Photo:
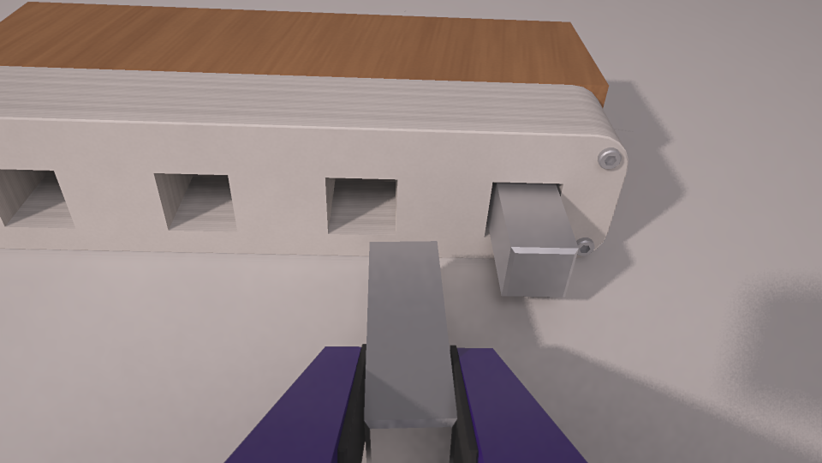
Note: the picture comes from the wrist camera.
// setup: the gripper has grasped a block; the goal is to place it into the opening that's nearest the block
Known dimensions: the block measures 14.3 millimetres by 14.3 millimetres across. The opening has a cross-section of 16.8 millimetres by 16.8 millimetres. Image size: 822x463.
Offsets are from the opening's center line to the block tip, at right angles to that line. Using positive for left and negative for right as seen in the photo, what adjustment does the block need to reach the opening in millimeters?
+9.9 mm
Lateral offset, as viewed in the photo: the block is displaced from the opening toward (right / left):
Right
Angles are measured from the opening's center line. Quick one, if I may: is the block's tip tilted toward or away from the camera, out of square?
Away
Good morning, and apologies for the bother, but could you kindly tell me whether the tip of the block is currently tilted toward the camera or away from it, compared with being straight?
Away
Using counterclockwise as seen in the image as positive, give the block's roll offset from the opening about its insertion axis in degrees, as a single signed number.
2
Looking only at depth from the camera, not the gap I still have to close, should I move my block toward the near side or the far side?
Toward the near side.
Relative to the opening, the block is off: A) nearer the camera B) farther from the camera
B
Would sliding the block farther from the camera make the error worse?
Yes
